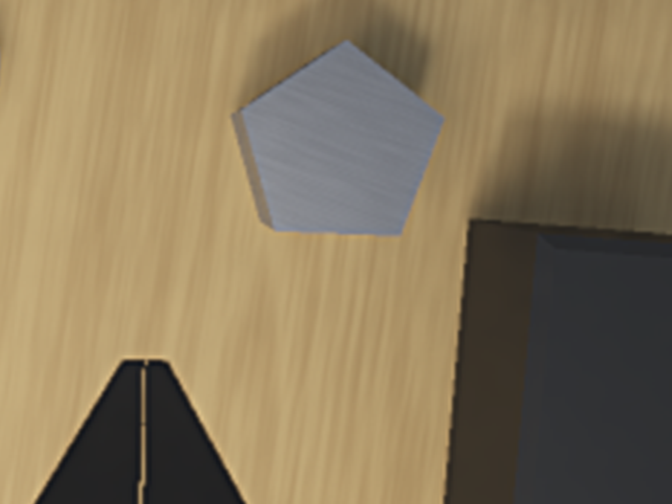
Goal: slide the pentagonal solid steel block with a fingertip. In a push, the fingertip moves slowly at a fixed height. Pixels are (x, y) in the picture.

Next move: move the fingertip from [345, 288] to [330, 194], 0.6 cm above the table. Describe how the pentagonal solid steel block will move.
It slides along with almost no turn.
